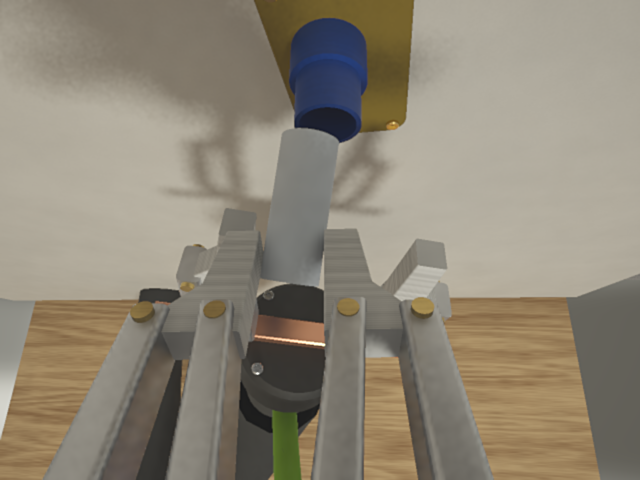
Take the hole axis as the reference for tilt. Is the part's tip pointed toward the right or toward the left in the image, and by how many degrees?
Toward the right, 6.9°

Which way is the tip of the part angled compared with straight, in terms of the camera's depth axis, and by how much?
Toward the camera, 13.9°

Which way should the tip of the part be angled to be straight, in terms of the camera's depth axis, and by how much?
Away from the camera, 13.9°

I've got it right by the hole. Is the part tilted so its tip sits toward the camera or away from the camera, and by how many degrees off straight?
Tip toward the camera, 13.9°

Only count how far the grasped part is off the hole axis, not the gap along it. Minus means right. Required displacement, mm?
-4.9 mm

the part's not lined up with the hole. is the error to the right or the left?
to the left

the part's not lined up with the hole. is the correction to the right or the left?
to the right
